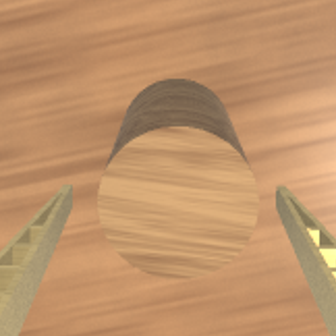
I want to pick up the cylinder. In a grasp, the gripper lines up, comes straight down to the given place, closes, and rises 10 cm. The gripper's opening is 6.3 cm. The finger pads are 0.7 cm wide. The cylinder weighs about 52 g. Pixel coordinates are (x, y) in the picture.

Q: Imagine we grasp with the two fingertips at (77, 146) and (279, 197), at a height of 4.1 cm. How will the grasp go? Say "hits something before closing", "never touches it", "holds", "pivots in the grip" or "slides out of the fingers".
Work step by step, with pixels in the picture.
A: Way in: clear.
The fingers overlap it by 2.3 cm from their tips.
Width at the pads: 4.1 cm
Once gripped, the pads press on it head-on.
Weight: about 52 g
Center of mass: (177, 160), 0.0 cm horizontally from the middle of where it's gripped
The pads can hold that.
Answer: holds
